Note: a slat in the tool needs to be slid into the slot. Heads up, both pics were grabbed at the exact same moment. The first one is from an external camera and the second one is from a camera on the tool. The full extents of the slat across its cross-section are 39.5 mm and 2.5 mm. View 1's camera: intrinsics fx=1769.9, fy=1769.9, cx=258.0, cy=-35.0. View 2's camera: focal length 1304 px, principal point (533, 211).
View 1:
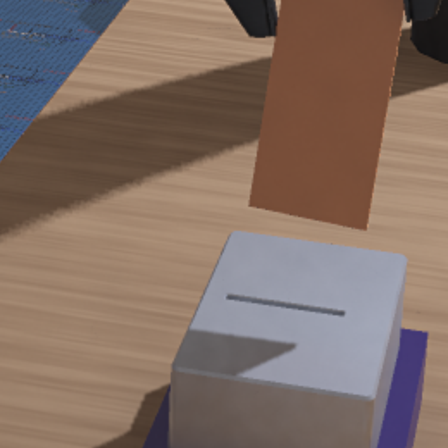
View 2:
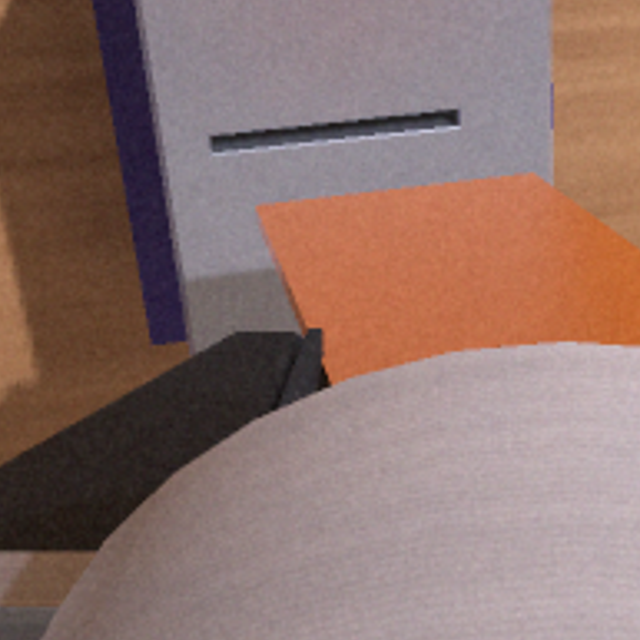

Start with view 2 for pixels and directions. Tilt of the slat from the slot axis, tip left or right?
Left

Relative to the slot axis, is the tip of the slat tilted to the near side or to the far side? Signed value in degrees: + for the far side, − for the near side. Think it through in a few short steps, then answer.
Tip at (399, 197)
50 mm back along its center line: (496, 309)
If it were straight, that would be at (471, 392)
The difference has a component of 65.9 px to the near side
At about 7.9 px/mm, that's 65.9 / 7.9 = 8.3 mm
Its rear end leans asin(8.3 / 50) = 10° that way, so its tip points to the far side
So: 10

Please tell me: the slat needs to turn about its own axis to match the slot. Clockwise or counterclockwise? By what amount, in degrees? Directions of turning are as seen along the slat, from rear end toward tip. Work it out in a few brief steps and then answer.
Across its tip, its midline runs from (256, 214) to (533, 180)
Matched to the slot, that would run from (256, 217) to (533, 177)
So it's rolled about 1° clockwise
So: Counterclockwise, 1°

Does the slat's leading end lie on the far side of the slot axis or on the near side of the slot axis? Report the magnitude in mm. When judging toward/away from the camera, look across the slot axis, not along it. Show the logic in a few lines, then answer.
View 2: tip at (399, 197), slot at (337, 131)
View 1: tip at (307, 217), slot at (284, 304)
Let g be the gap along the axis, d the offset away from view 2's camera, and s the offset to the right in view 2
s ≈ 5.6 mm
In view 2 it looks 11.1 mm out along the axis: 0.39 g + 0.92 d - 0.03 s = 11.1
In view 1 it looks 28.5 mm out along the axis: 0.86 g - 0.51 d + 0.04 s = 28.5
Solving: g = 32.1 mm, d = -1.4 mm
So: Near side, 1.4 mm

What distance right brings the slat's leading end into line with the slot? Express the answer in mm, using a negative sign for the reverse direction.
-5.6

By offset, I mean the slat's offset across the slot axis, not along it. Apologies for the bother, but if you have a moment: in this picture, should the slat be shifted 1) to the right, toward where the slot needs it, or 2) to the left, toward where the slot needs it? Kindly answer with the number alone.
2
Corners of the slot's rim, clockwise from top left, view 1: (227, 293), (344, 311), (343, 315), (225, 298)
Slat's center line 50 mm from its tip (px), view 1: (331, 70)
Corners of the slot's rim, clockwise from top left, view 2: (209, 137), (458, 110), (458, 126), (211, 154)
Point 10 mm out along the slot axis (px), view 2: (344, 155)
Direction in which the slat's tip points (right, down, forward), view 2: [-0.30, -0.24, 0.92]
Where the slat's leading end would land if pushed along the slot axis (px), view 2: (368, 113)
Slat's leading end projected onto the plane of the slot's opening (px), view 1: (301, 303)

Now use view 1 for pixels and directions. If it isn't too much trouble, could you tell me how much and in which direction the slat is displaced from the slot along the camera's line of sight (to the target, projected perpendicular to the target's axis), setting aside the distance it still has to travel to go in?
1.8 mm away from the camera

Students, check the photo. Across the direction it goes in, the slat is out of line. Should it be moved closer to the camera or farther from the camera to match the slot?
Closer
